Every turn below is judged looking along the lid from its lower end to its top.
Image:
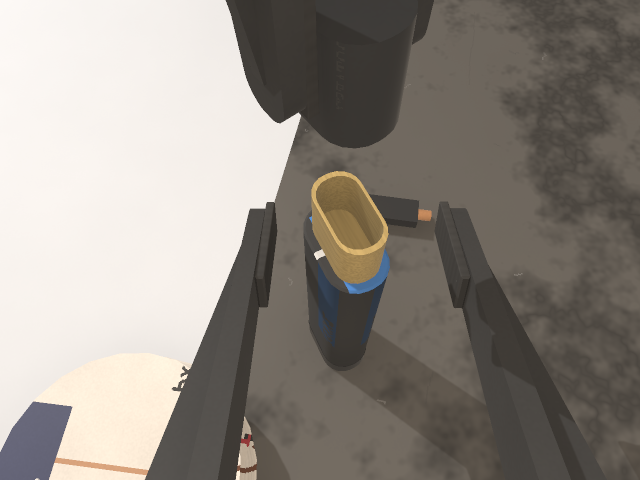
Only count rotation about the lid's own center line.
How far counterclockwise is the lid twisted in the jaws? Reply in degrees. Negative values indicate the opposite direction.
0
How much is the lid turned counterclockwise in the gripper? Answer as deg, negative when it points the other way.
0
